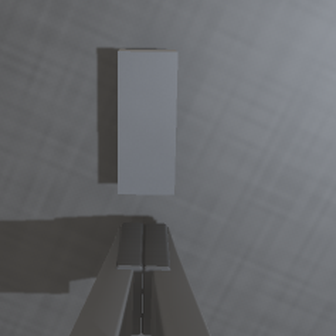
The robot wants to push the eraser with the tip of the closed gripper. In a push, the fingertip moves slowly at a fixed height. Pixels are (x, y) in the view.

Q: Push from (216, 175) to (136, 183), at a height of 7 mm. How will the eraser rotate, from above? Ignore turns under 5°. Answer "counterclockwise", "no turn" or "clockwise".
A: clockwise
